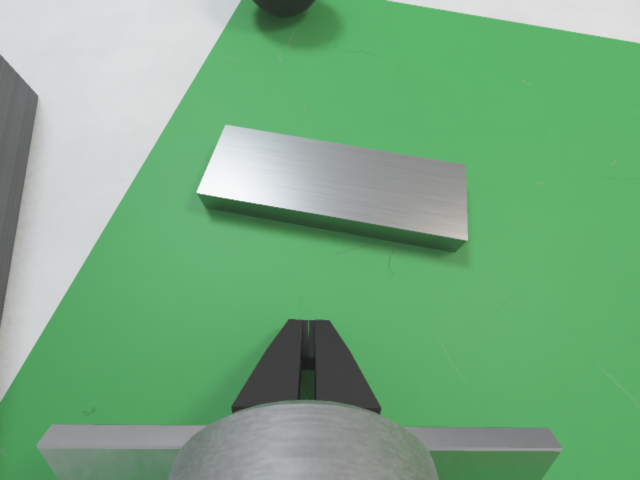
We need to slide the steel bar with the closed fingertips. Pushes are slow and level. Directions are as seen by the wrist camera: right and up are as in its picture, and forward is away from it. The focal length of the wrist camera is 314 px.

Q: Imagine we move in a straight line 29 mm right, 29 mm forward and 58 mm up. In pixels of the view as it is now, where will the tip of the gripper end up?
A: [367, 195]

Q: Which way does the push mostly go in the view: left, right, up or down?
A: up

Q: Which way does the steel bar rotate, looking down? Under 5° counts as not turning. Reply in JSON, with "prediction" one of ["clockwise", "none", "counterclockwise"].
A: {"prediction": "counterclockwise"}

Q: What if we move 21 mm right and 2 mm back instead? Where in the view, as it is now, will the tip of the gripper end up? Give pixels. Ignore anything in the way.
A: [360, 326]

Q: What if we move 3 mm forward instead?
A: [309, 324]
